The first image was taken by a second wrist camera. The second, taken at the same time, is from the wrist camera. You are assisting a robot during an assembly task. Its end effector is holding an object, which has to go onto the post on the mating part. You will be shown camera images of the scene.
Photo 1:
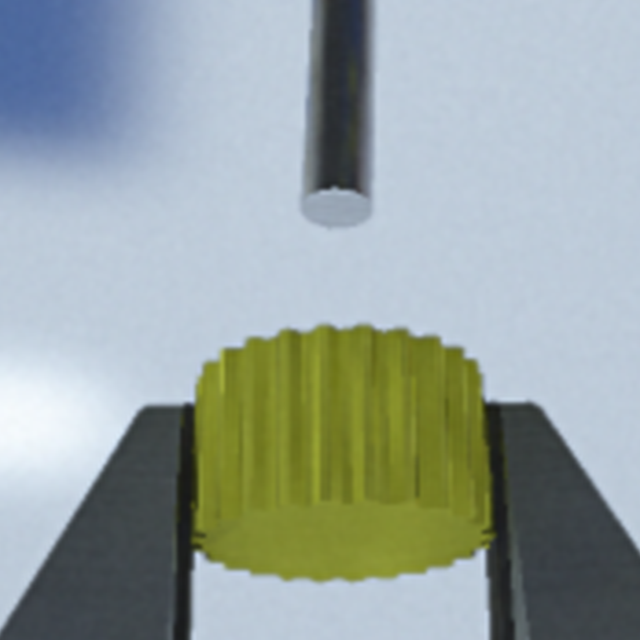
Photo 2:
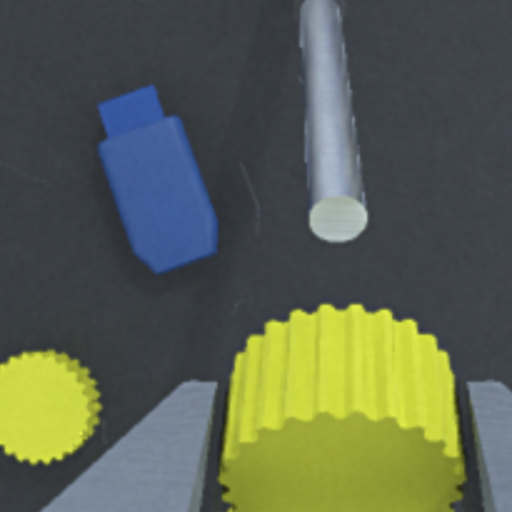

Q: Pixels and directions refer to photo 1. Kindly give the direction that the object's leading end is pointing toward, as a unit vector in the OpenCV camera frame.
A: [0.02, -0.81, 0.59]

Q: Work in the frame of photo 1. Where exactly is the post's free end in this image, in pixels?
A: (336, 209)

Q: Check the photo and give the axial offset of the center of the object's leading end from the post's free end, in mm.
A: 21.6

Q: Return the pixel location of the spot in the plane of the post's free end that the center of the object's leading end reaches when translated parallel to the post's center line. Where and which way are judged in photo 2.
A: (332, 258)

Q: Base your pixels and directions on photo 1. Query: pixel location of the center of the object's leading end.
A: (339, 384)

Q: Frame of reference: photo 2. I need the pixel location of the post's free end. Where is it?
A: (338, 219)

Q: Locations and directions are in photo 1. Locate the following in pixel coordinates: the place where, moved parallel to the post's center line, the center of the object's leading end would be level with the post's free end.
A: (347, 173)

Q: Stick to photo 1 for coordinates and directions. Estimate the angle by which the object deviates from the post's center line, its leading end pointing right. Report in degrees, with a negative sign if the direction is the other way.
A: -3

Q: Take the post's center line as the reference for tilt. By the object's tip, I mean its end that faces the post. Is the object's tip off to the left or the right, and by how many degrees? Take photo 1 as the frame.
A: The left, 3°

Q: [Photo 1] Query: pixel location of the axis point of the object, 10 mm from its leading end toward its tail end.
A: (341, 496)

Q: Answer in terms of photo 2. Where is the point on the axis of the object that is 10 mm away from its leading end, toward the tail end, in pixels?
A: (342, 456)

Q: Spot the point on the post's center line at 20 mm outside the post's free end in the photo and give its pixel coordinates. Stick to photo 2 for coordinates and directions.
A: (348, 334)

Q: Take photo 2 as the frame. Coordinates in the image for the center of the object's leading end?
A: (342, 385)

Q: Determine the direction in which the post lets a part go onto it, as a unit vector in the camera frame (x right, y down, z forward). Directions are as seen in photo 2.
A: [-0.06, -0.55, 0.83]

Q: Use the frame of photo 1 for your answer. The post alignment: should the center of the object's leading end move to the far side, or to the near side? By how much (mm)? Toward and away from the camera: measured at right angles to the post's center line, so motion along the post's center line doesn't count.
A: 6.3 mm to the far side

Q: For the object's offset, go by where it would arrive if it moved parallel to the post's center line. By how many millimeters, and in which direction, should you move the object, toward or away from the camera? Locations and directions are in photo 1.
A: 6.3 mm away from the camera

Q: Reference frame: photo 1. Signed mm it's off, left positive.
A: -0.9 mm

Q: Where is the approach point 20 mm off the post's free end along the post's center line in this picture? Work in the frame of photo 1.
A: (328, 397)

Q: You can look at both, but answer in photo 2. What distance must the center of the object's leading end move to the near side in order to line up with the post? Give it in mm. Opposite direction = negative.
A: 6.3

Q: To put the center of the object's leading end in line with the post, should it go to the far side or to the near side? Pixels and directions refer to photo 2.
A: near side

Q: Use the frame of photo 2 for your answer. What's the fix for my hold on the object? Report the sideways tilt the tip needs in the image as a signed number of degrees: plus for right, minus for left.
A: -3°
